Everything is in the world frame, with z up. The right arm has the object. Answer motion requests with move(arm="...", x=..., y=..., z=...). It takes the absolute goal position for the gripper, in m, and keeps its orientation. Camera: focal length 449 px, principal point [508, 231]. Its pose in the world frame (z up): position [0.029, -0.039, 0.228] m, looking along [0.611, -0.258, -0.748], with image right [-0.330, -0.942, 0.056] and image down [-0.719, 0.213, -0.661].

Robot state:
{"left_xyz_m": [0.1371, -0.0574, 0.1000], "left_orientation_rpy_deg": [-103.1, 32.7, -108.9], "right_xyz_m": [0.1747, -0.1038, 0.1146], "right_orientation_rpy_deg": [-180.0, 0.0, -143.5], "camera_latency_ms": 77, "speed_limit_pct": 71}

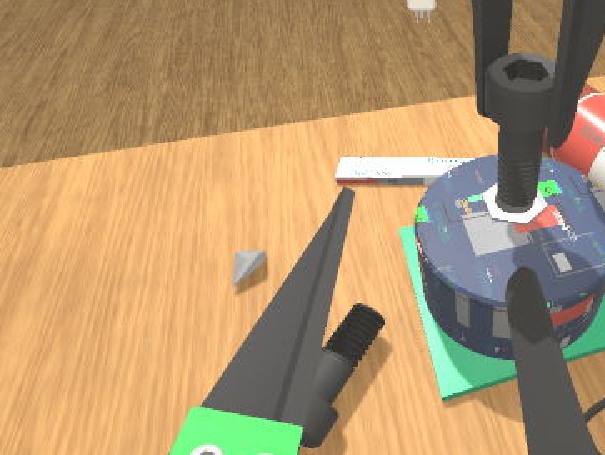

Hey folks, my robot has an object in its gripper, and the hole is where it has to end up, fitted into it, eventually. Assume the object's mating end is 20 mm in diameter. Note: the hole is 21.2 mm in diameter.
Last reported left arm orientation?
[-103.1, 32.7, -108.9]
